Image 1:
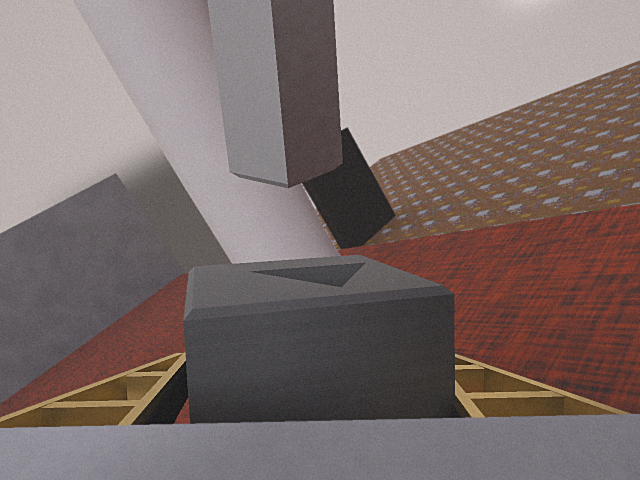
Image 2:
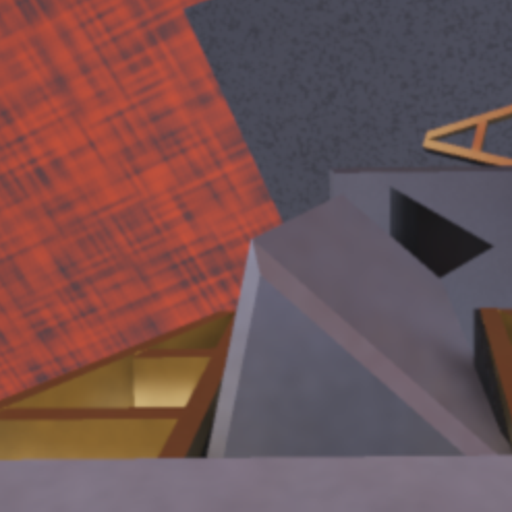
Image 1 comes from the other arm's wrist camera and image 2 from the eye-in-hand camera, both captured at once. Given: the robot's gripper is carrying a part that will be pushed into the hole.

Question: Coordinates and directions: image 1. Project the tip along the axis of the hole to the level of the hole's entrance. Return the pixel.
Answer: (291, 267)
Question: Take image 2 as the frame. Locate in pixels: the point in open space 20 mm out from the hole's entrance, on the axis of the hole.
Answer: (408, 245)
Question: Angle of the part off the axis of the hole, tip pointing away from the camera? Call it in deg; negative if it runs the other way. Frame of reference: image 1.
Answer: 11
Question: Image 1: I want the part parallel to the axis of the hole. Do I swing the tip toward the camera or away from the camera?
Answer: Toward
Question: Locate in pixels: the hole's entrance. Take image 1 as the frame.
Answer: (318, 272)
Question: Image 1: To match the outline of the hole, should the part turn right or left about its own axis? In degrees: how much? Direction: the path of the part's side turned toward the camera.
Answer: Right, 11°
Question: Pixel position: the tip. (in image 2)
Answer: (367, 265)
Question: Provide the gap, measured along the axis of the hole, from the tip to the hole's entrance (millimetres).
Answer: 18 mm
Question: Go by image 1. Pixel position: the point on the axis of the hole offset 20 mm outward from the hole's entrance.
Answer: (314, 165)
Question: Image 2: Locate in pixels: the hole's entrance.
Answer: (424, 246)
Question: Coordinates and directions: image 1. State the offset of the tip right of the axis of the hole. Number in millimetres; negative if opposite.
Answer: -5
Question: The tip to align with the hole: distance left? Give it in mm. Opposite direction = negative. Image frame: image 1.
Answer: -5
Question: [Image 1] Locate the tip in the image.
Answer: (287, 177)
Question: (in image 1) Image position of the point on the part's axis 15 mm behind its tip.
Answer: (280, 99)
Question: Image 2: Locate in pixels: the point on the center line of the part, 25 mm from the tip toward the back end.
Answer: (362, 281)
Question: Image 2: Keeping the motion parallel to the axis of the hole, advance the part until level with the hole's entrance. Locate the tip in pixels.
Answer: (385, 264)
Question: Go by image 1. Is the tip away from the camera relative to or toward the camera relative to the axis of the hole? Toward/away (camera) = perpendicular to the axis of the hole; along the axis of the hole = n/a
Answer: Away
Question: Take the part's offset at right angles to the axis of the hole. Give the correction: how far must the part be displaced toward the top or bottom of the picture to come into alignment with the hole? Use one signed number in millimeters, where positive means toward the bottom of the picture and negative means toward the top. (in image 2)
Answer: -4 mm
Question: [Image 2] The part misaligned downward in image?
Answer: Yes
